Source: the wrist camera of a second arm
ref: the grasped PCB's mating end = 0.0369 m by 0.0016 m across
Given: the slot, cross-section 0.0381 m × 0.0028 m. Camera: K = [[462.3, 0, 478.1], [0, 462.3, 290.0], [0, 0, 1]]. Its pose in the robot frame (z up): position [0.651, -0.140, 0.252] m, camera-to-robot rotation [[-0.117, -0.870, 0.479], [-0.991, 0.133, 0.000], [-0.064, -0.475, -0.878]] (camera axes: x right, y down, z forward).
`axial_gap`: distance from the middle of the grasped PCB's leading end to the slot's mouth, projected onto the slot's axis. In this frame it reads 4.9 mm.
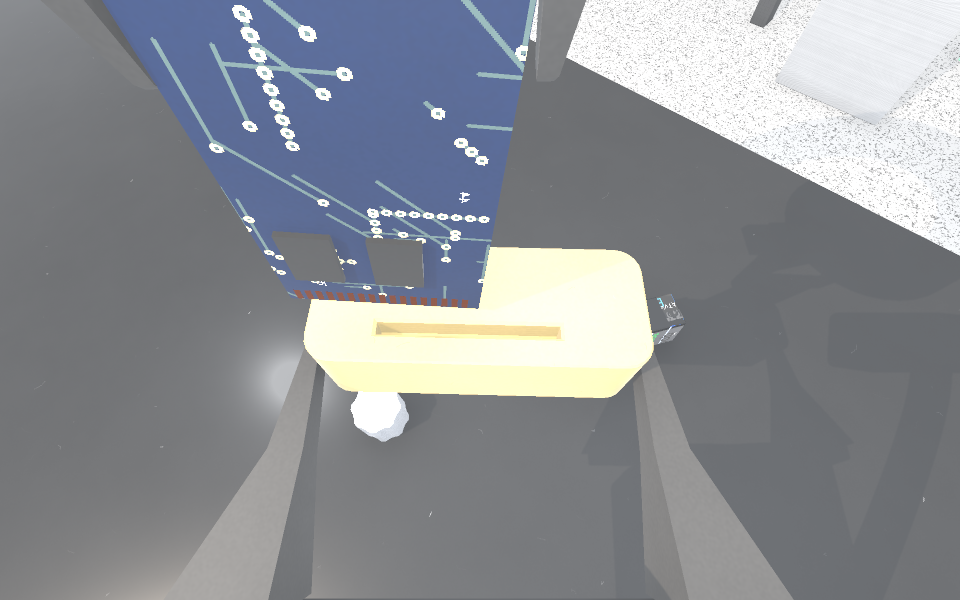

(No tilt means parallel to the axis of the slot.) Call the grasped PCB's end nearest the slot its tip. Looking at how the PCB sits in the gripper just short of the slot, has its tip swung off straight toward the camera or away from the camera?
Its tip has swung 2° away from the camera.
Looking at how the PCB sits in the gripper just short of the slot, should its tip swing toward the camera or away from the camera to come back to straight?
Its tip should swing 2° toward the camera.
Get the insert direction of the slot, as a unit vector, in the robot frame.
[0.01, 0.07, -1.00]
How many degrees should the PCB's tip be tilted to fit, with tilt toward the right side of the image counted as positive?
4°
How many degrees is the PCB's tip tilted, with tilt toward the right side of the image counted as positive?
-4°
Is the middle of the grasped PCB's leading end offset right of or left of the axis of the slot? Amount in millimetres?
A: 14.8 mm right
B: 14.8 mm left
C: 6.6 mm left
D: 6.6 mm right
B
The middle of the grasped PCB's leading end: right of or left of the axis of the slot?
Left
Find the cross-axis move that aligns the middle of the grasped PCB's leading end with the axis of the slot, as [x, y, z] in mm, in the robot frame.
[-6.0, -15.7, -1.1]
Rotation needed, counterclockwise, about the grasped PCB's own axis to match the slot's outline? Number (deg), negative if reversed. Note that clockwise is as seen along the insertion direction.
0
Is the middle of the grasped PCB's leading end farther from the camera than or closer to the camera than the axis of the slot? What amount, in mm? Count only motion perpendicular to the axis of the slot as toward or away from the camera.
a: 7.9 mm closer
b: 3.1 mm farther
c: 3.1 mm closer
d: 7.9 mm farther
d
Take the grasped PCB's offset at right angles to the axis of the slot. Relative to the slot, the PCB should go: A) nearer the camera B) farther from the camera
A
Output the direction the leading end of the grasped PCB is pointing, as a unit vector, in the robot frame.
[0.04, 0.14, -0.99]
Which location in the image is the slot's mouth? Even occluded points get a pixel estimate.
(468, 329)
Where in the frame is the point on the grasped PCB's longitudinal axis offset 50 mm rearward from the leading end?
(339, 90)
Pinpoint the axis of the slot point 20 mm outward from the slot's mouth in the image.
(466, 281)
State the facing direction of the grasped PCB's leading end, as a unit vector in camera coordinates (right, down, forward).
[-0.08, 0.46, 0.89]
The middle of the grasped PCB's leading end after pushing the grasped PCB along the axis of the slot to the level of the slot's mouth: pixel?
(390, 311)
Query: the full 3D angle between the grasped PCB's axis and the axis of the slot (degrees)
5°
